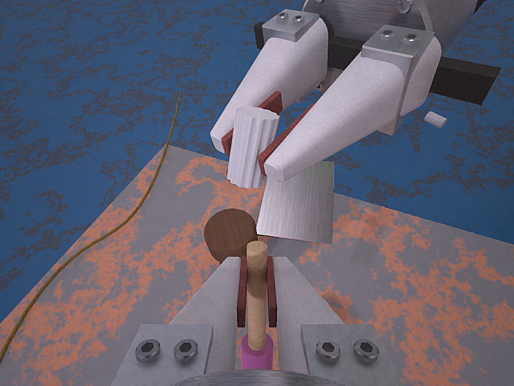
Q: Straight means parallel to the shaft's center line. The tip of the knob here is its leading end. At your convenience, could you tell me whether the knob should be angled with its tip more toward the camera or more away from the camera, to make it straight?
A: Toward

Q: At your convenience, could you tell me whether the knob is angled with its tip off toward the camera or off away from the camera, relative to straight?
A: Away

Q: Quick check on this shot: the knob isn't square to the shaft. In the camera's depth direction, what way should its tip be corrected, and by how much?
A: Toward the camera, 8°

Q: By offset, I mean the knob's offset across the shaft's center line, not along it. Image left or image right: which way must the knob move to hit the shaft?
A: Image right

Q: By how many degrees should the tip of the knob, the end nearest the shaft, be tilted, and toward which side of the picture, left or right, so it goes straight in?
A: 10° to the right

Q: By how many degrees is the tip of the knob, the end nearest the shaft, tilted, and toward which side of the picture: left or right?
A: 10° to the left

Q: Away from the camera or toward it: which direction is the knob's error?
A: Away from the camera.

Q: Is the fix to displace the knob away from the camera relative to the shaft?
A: No
